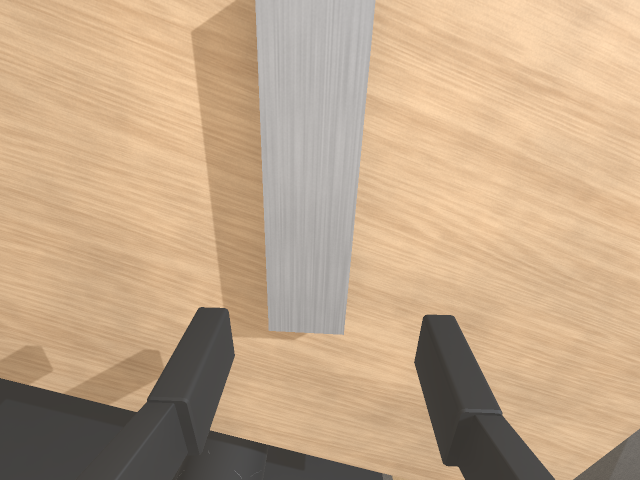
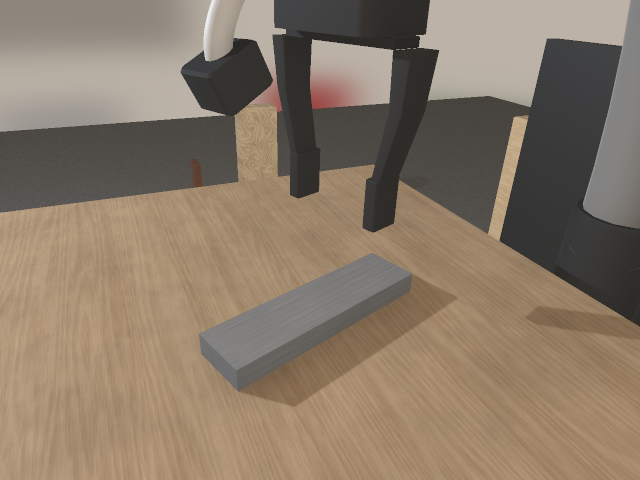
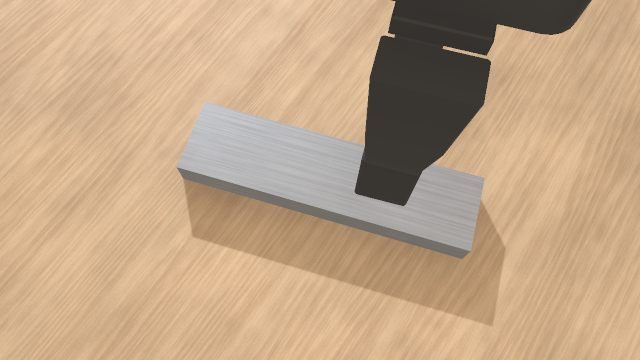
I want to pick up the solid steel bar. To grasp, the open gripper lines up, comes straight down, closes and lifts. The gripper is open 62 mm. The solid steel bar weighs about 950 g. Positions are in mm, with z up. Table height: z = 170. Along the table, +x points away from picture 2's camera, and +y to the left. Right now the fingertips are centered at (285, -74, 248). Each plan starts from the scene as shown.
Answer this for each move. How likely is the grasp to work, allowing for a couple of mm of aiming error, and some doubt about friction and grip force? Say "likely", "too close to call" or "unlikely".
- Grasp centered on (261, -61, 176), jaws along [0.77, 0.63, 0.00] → likely
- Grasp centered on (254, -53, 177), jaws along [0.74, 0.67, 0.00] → likely
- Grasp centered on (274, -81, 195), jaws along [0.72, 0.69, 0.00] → unlikely
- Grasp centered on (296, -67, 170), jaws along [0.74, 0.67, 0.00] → unlikely
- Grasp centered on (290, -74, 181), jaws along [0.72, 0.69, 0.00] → unlikely
